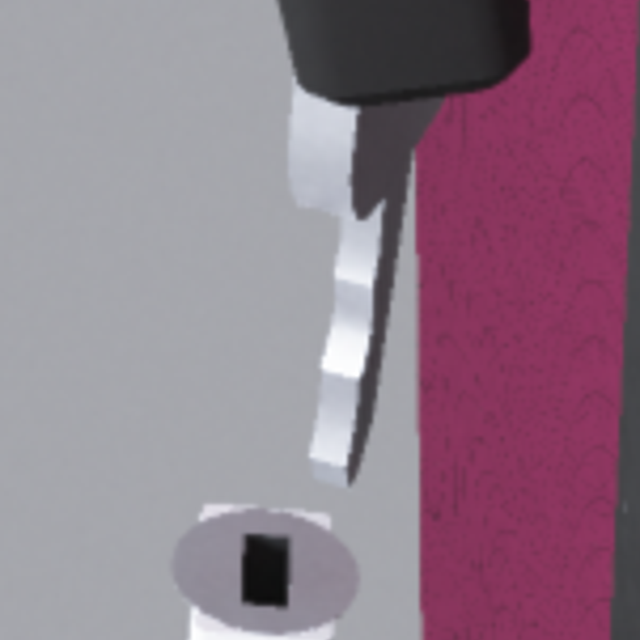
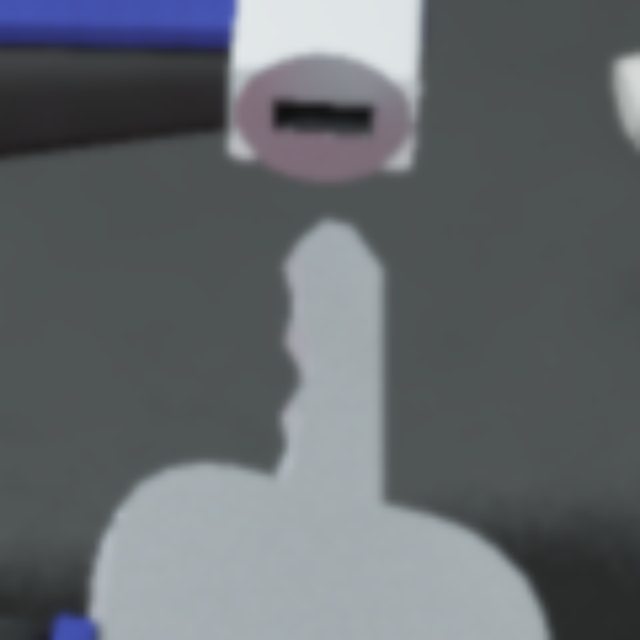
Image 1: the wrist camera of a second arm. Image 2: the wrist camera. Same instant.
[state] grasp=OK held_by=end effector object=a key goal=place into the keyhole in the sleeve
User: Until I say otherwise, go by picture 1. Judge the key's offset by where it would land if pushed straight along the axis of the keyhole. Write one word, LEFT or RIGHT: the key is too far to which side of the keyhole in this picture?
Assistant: RIGHT
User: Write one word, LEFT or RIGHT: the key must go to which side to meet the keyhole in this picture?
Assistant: LEFT
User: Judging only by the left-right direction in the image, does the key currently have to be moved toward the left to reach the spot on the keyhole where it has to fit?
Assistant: Yes
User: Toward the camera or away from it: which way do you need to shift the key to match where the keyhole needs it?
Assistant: Toward
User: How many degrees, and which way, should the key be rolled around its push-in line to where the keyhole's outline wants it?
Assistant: 18° counterclockwise.
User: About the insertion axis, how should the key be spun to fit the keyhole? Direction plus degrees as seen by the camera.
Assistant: CCW 18°
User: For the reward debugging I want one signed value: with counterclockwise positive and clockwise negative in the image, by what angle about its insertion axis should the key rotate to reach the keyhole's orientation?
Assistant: 18°
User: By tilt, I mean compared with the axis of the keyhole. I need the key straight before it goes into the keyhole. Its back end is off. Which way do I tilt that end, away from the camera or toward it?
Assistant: Toward the camera.
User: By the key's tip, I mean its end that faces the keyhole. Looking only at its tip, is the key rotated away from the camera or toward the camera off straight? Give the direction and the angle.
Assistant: Toward the camera, 2°
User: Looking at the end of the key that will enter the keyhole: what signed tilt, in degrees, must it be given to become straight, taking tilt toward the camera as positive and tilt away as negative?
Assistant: -2°
